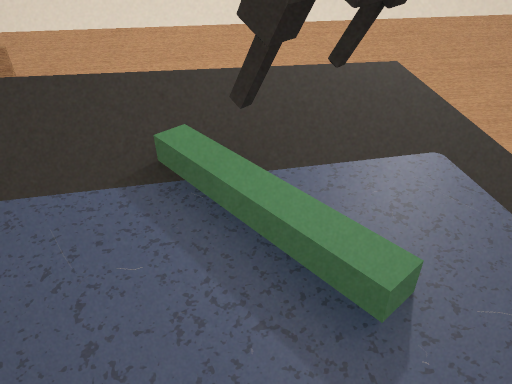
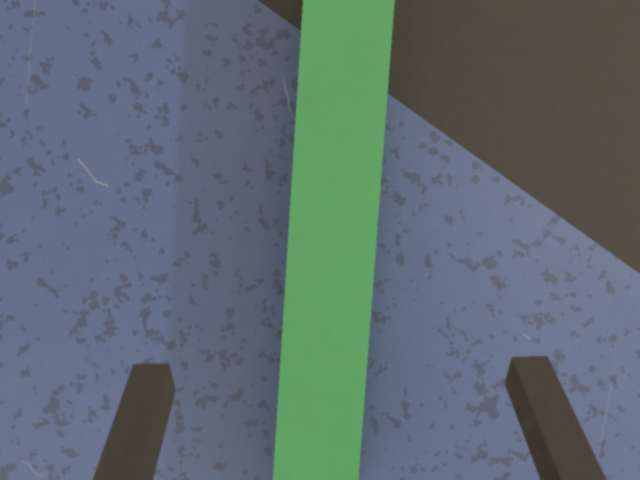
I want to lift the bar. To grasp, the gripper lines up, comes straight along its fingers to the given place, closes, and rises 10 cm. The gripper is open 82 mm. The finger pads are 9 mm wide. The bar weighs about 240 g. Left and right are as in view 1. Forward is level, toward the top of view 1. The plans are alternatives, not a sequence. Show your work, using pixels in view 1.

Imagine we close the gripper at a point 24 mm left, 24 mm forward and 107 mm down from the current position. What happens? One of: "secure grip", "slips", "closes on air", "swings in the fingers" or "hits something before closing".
Open fingertips: [217, 223] and [287, 178]
Their height above the table: 12 mm
Way in: clear.
The fingers overlap it by 21 mm from their tips.
Width at the pads: 36 mm
Once gripped, the pads press on it about 5° from head-on.
Weight: about 240 g
Center of mass: [258, 197]
The pads can hold that.
Answer: secure grip

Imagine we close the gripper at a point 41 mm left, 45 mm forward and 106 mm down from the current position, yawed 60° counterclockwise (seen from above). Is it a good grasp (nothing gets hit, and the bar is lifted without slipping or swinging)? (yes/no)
Open fingertips: [224, 160] and [248, 212]
Their height above the table: 13 mm
Way in: a finger hits the bar at [263, 195].
Answer: no

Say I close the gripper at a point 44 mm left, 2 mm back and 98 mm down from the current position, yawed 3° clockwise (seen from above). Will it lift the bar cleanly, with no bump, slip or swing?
Open fingertips: [183, 236] and [267, 188]
Their height above the table: 21 mm
Way in: a finger hits the bar at [275, 184].
Answer: No

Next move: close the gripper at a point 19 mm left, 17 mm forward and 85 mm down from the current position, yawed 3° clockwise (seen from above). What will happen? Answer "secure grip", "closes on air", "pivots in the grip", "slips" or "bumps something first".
Open fingertips: [220, 203] and [297, 162]
Their height above the table: 34 mm
Way in: clear.
Between the pads: nothing. They close 4 mm short of it.
Answer: closes on air

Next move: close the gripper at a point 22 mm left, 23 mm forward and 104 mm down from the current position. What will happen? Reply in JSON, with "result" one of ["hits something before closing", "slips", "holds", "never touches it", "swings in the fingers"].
Open fingertips: [220, 221] and [290, 177]
Their height above the table: 15 mm
Way in: clear.
The fingers overlap it by 18 mm from their tips.
Width at the pads: 36 mm
Once gripped, the pads press on it about 5° from head-on.
Weight: about 240 g
Center of mass: [258, 197]
The pads can hold that.
Answer: {"result": "holds"}
